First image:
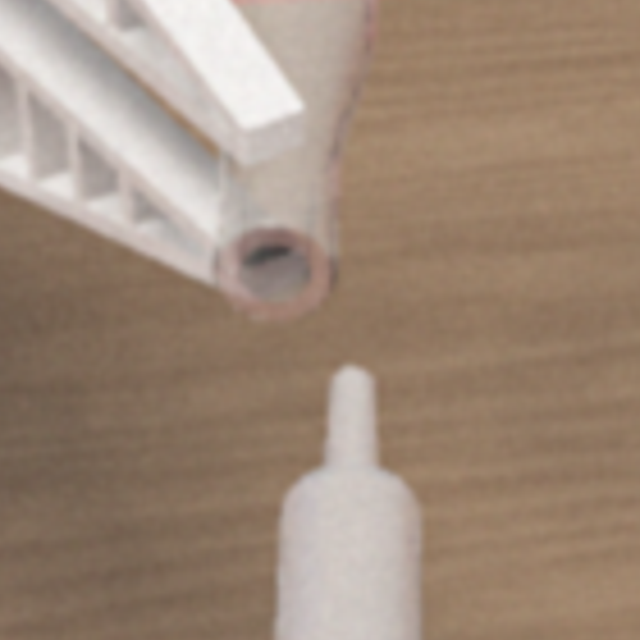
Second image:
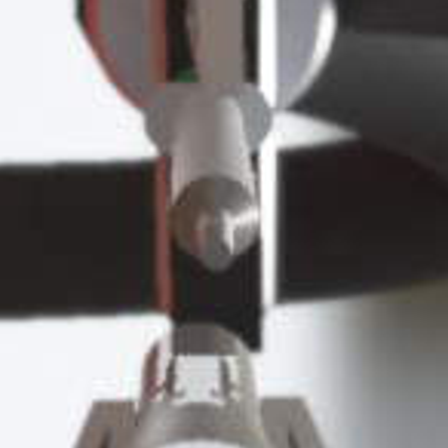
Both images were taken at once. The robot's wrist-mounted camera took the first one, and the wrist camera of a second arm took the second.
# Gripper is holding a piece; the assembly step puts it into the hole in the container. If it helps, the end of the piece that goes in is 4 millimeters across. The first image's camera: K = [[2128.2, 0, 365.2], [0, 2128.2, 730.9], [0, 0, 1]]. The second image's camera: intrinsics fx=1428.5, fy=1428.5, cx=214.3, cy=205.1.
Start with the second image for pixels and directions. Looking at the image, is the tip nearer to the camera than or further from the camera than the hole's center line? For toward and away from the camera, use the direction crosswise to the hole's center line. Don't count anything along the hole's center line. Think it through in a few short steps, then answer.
The second image: tip at (216, 254), hole at (197, 375)
The first image: tip at (352, 384), hole at (274, 273)
Let g be the gap along the axis, d the offset away from the second image's camera, and s the offset to the right in the second image
s ≈ 2.3 mm
In the second image it looks 12.1 mm out along the axis: 0.36 g - 0.93 d + 0.02 s = 12.1
In the first image it looks 7.9 mm out along the axis: 0.6 g + 0.03 d - 0.8 s = 7.9
Solving: g = 16.6 mm, d = -6.6 mm
=> Nearer
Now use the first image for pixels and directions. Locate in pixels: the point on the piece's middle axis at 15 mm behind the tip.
(350, 518)
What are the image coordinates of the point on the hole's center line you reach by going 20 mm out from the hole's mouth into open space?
(265, 433)
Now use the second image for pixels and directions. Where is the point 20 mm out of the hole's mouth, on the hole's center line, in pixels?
(196, 306)
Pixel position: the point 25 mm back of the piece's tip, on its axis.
(213, 196)
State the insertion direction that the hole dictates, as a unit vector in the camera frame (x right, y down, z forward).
[0.02, 0.25, -0.97]
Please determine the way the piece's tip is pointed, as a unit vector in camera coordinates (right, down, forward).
[0.02, 0.25, -0.97]
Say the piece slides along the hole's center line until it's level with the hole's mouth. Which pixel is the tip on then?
(220, 306)
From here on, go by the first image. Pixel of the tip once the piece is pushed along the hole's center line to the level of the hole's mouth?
(354, 253)
